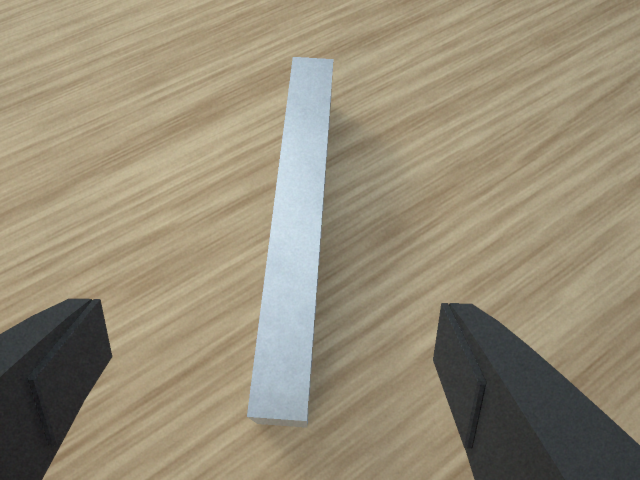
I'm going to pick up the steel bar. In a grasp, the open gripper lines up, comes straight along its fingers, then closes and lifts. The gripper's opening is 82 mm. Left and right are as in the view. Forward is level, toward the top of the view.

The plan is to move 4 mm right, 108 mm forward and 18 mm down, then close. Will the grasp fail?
Yes.

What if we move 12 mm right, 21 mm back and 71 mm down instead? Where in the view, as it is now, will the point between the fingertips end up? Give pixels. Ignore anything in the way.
(317, 436)
